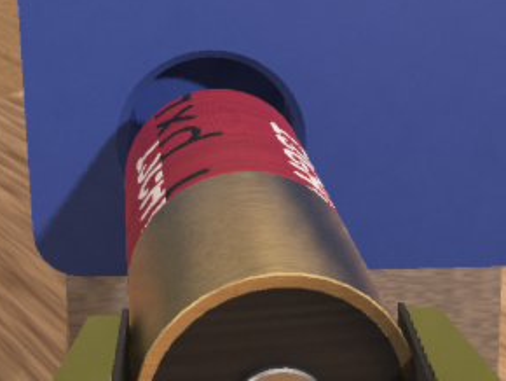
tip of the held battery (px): [214, 174]
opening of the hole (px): [211, 142]
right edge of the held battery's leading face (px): [302, 167]
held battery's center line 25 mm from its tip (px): [233, 244]
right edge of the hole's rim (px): [296, 139]
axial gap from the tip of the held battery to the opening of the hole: 0.0151 m
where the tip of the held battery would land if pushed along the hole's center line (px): [213, 142]
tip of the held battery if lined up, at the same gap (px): [212, 174]

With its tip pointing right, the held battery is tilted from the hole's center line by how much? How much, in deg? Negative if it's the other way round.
-6

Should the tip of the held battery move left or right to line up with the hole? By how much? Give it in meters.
0.0005 m left
